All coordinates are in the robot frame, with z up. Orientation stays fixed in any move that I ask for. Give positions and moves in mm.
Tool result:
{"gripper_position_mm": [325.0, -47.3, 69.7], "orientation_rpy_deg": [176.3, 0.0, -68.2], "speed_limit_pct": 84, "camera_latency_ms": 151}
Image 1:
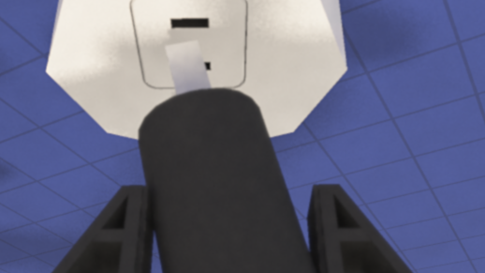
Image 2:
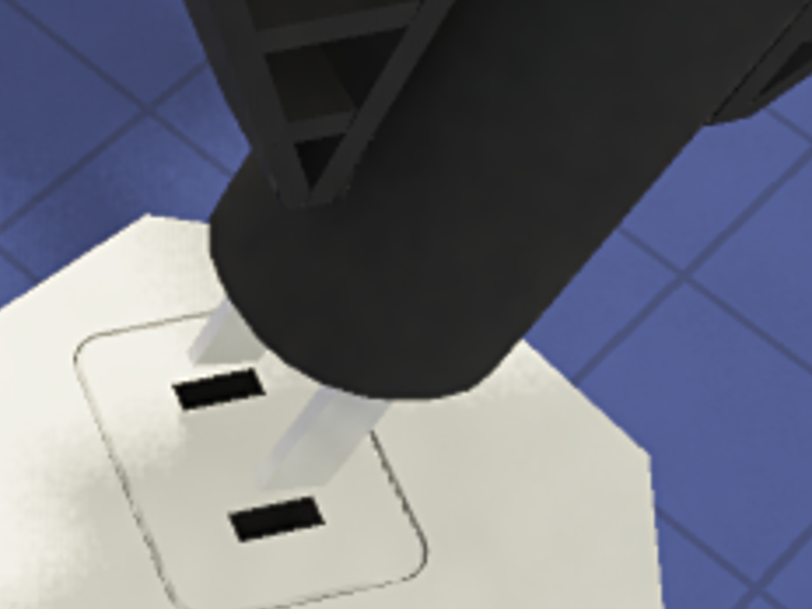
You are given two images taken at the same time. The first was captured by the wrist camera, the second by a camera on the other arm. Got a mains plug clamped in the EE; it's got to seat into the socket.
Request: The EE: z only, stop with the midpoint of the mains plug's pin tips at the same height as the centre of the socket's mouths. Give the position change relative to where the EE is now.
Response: [0.0, 0.0, -6.0]
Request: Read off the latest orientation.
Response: [176.3, 0.0, -68.2]
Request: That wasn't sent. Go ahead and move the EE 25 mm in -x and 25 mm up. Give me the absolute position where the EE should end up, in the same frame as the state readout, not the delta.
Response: [300.0, -47.3, 94.7]
